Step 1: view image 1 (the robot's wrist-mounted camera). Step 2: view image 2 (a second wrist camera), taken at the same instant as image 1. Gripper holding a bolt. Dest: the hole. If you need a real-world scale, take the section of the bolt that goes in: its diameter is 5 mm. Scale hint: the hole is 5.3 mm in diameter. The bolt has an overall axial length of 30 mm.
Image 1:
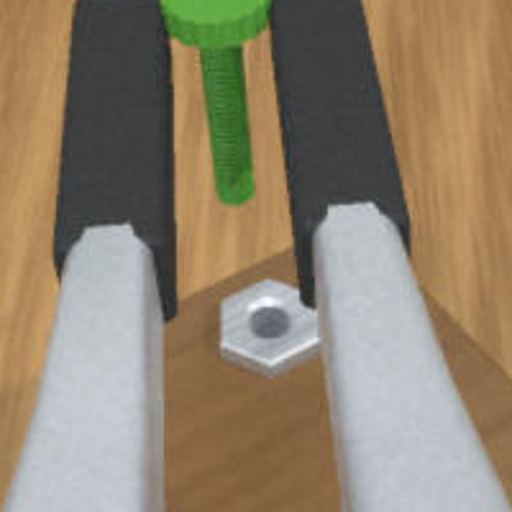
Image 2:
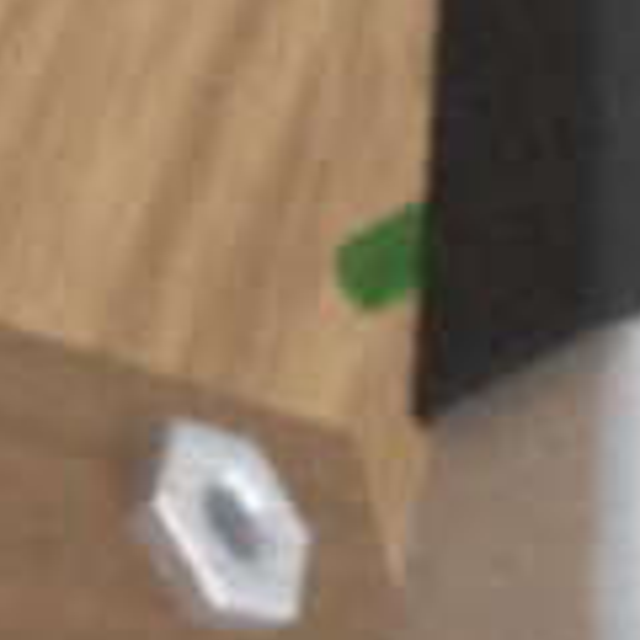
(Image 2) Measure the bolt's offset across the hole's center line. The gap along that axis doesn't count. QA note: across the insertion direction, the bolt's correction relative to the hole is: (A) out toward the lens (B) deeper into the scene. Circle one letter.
A

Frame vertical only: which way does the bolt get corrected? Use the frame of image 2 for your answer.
Toward the bottom

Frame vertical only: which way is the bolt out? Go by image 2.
Toward the top

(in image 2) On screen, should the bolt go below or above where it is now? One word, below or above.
below
